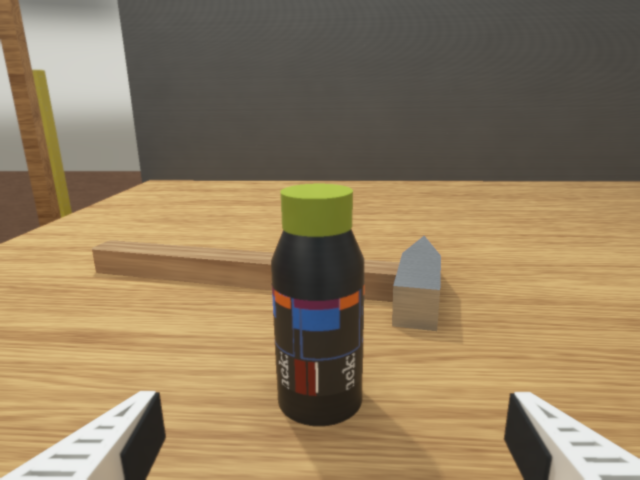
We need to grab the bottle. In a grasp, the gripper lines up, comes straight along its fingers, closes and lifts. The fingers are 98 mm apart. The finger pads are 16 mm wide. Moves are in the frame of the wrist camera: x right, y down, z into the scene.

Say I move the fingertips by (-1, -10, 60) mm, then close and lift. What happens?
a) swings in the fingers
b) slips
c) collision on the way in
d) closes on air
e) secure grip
e

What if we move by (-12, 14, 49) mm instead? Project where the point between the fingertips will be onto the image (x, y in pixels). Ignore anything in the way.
(298, 403)
